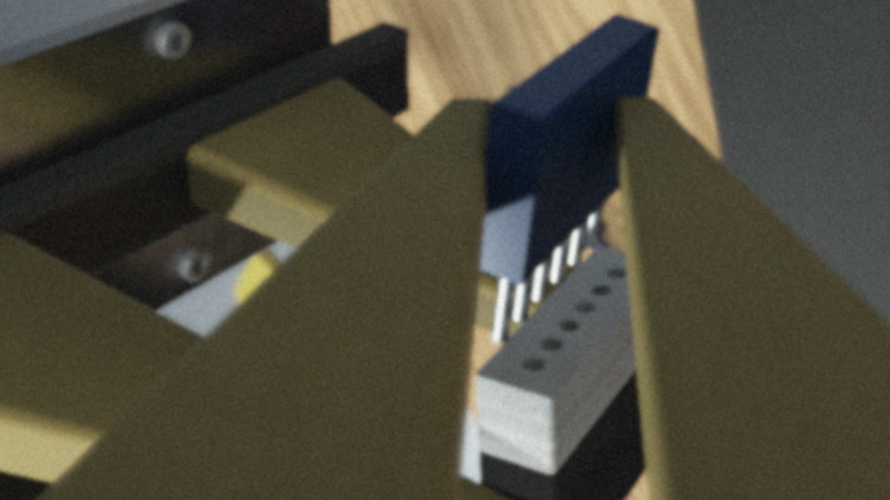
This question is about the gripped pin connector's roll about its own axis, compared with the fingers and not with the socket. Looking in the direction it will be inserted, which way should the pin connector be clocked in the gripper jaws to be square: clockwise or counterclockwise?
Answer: Counterclockwise
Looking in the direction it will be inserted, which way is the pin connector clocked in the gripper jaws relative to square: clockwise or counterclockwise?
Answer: Clockwise
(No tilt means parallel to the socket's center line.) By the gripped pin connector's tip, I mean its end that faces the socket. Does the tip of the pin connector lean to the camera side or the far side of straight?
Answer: It leans to the far side, by 3.1°.
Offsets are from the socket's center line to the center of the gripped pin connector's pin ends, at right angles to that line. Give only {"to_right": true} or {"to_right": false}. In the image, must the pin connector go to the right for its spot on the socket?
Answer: {"to_right": true}
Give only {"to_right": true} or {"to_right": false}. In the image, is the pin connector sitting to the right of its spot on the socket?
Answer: {"to_right": false}
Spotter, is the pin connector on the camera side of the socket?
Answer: Yes
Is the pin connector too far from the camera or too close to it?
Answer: Too close to the camera, by 6.0 mm.
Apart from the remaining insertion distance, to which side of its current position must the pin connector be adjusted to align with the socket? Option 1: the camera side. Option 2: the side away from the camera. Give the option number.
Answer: 2
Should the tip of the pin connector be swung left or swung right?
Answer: It should be swung right.
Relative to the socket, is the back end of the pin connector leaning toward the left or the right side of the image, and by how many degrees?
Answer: Toward the right side, 7.4 degrees
